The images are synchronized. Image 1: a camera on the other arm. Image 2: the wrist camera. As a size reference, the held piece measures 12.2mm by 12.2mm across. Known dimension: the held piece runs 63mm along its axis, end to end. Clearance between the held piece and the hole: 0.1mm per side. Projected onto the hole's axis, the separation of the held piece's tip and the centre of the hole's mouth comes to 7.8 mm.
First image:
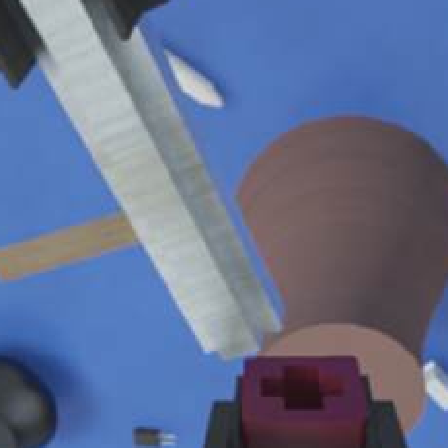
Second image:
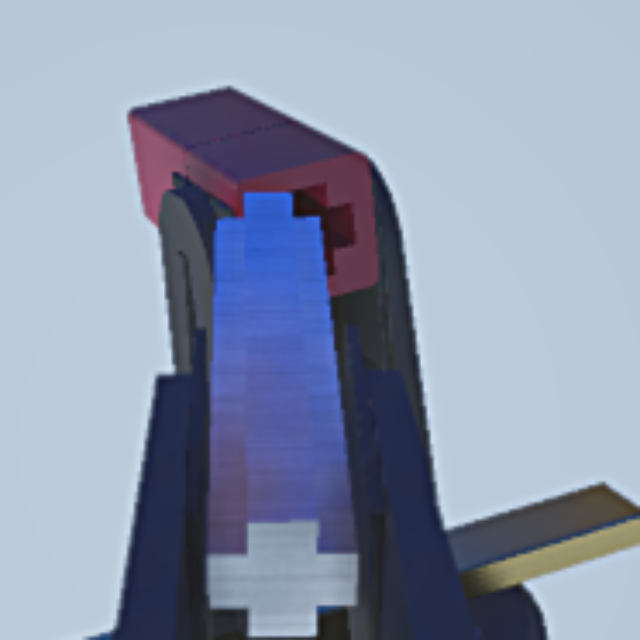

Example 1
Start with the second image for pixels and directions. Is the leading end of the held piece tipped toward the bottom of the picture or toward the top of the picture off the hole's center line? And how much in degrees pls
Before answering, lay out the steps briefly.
Leading end at [267, 239]
50 mm back along its center line: [278, 488]
If it were straight, that would be at [474, 390]
The difference has a component of 87.3 px toward the bottom of the picture
At about 10.18 px/mm, that's 87.3 / 10.18 = 8.6 mm
Its rear end leans asin(8.6 / 50) = 10° that way, so its leading end points toward the top of the picture
=> 10° up

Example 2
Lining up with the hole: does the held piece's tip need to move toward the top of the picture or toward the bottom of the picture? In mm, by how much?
2.4 mm down

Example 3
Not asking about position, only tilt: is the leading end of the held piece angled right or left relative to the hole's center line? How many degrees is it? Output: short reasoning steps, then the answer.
Leading end at [267, 239]
50 mm back along its center line: [278, 488]
If it were straight, that would be at [474, 390]
The difference has a component of 175.1 px left
At about 10.26 px/mm, that's 175.1 / 10.26 = 17.1 mm
Its rear end leans asin(17.1 / 50) = 20° that way, so its leading end points right
=> 20° right

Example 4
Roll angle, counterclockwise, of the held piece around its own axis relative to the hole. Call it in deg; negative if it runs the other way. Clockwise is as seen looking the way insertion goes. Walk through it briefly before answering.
Across its leading end, its midline runs from [216, 240] to [318, 238]
Matched to the hole, that would run from [217, 244] to [318, 234]
So it's rolled about 5° clockwise
=> -5
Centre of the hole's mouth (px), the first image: [302, 386]
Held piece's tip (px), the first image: [245, 329]
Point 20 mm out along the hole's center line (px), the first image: [304, 261]
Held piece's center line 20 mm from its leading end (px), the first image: [185, 214]
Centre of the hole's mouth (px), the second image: [310, 234]
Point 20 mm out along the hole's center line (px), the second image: [378, 280]
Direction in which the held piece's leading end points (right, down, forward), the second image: [0.00, -0.57, 0.82]
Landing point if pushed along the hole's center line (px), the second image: [244, 223]
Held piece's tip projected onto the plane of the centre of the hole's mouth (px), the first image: [246, 374]

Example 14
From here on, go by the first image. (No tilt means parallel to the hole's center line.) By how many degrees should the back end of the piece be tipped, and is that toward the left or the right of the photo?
21°, toward the right.

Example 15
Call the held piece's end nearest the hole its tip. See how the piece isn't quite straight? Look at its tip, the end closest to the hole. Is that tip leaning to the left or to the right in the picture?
Right
